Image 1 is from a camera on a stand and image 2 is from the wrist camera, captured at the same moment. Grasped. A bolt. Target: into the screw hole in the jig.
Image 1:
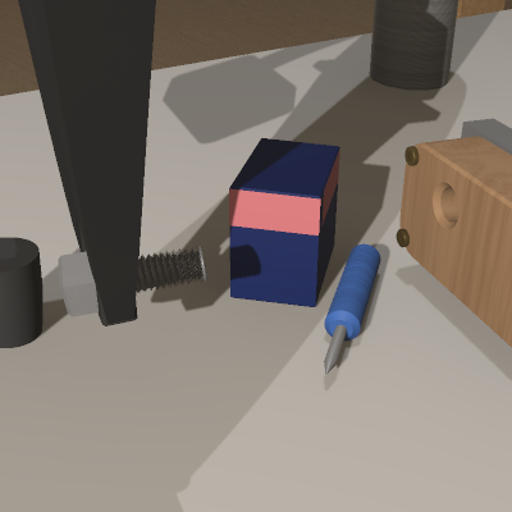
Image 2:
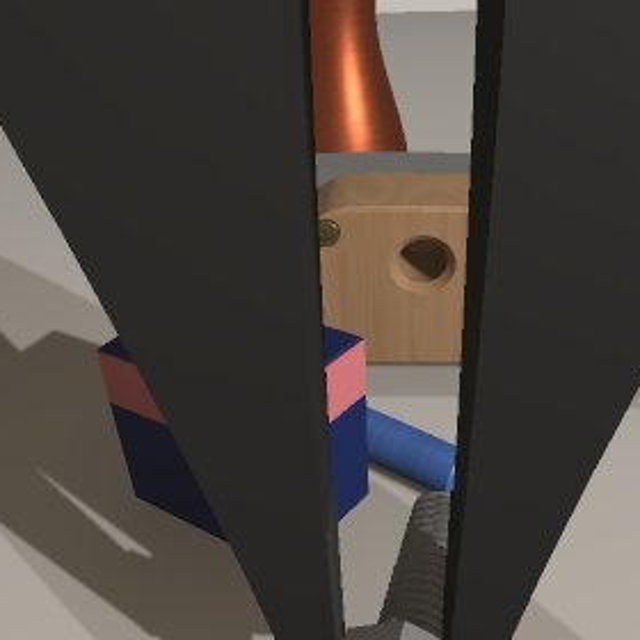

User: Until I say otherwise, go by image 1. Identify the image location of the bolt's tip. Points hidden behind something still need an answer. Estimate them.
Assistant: [204, 263]
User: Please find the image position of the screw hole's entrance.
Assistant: [445, 205]
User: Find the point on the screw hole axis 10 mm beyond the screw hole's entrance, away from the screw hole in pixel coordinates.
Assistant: [417, 210]
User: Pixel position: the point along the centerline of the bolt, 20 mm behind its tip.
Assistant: [126, 276]
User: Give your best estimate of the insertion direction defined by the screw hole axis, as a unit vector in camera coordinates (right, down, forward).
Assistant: [0.88, -0.18, 0.44]
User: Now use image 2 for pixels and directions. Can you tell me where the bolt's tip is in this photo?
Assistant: [444, 511]
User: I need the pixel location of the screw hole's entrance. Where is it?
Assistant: [422, 264]
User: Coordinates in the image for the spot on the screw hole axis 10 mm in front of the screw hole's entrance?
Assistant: [424, 285]
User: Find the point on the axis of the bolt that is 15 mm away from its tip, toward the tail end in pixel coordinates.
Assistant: [423, 590]
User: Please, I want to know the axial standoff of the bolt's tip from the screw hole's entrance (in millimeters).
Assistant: 75.9
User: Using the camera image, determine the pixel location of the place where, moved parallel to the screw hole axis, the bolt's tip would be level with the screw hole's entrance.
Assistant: [428, 281]
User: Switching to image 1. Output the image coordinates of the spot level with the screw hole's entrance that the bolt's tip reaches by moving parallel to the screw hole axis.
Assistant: [446, 220]
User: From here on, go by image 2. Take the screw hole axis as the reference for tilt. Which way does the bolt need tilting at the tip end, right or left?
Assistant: Left
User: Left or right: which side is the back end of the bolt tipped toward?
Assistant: Left
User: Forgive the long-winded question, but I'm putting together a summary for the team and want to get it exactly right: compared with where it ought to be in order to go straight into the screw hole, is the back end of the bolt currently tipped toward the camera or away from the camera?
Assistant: Away
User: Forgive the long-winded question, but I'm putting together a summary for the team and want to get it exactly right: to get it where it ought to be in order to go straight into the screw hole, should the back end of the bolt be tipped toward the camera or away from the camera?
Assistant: Toward
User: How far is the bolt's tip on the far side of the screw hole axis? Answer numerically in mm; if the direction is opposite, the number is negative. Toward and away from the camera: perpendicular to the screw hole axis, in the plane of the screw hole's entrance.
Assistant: 4.3
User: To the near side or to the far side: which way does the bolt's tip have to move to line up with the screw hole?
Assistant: Near side
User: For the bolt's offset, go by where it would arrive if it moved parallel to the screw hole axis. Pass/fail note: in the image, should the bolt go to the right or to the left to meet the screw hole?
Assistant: To the left
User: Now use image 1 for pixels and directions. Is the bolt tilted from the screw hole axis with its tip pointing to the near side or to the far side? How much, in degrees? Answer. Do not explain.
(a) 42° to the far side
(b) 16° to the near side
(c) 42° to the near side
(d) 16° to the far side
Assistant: b
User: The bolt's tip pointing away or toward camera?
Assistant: toward
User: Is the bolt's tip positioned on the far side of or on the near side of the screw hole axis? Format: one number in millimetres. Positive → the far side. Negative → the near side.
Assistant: 0.9
